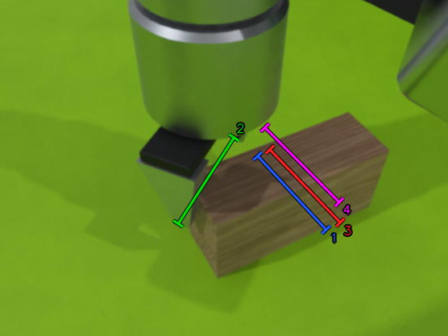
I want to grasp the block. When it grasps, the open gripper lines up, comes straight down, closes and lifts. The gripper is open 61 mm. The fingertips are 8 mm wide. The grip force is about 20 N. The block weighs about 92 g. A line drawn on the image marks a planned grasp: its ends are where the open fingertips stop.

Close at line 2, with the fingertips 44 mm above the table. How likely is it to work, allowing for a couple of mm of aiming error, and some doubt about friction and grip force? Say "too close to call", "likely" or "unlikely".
unlikely
